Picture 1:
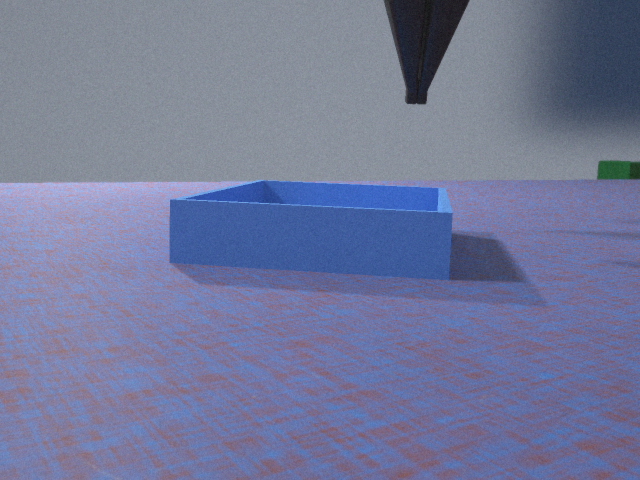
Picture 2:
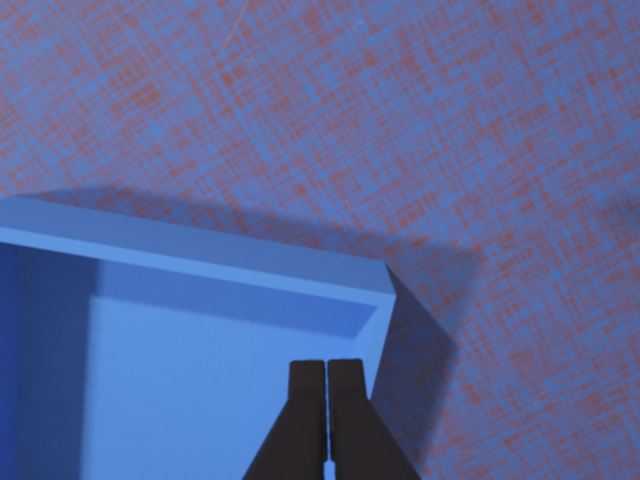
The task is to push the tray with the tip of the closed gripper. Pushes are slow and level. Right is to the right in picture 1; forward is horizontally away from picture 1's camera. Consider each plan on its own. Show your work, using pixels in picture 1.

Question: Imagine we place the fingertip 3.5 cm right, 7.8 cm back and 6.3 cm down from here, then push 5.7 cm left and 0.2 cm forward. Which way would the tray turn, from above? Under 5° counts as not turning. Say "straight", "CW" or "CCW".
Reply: Center of mass: (331, 229)
Path: (496, 222) to (385, 218)
The line of the push goes through the center of mass.
That leaves almost no lever to turn it.
Answer: straight

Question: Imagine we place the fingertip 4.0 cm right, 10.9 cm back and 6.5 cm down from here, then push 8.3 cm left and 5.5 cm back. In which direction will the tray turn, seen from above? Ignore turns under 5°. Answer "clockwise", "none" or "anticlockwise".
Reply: Center of mass: (331, 229)
Path: (524, 234) to (354, 246)
Looking along the push, its line passes 7.9 cm left of the center of mass.
Pushing on the left turns it clockwise.
Answer: clockwise
